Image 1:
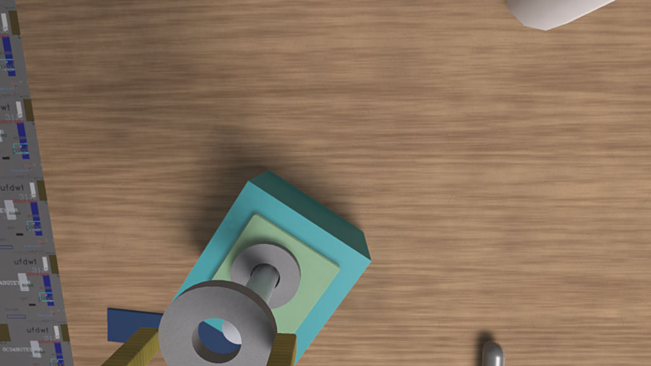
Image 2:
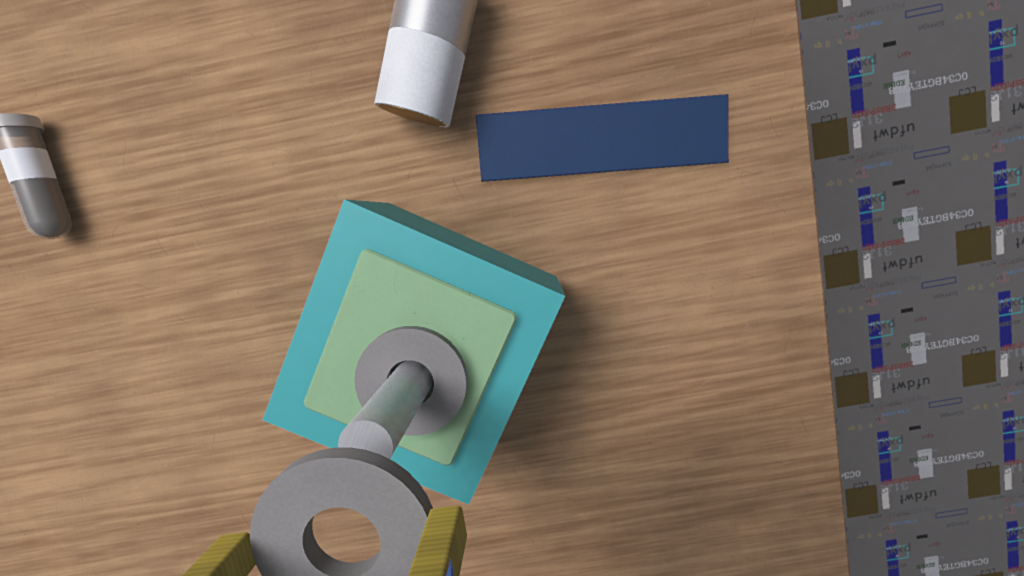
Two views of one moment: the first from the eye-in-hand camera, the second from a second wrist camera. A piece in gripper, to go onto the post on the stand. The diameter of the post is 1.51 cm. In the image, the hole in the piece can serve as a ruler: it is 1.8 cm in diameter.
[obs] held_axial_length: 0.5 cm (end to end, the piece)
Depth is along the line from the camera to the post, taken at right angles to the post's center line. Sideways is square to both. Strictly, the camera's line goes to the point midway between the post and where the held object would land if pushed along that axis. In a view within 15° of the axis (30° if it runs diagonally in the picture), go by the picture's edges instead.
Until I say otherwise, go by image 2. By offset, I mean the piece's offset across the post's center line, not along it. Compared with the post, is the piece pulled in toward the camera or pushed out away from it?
Pushed out
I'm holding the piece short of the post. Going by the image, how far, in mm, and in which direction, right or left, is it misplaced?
7.8 mm, right
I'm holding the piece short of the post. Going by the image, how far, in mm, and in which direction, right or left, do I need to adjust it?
7.8 mm, left
